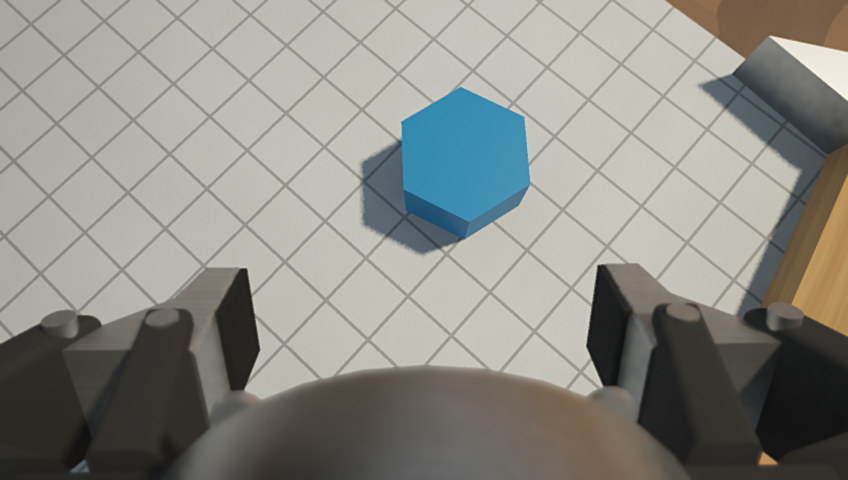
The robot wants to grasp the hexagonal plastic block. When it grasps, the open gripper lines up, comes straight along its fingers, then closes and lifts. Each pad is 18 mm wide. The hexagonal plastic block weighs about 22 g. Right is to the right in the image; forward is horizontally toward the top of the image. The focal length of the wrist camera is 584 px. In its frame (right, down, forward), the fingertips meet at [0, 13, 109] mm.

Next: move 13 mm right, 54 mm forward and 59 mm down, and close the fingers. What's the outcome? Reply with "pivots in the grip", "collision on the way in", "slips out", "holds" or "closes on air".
holds

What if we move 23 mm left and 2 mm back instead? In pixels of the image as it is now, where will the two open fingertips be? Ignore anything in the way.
[132, 318] and [470, 315]

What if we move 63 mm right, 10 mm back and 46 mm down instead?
[543, 370] and [786, 367]

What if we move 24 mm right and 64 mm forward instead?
[389, 10] and [684, 8]

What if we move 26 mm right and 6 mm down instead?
[392, 313] and [712, 310]
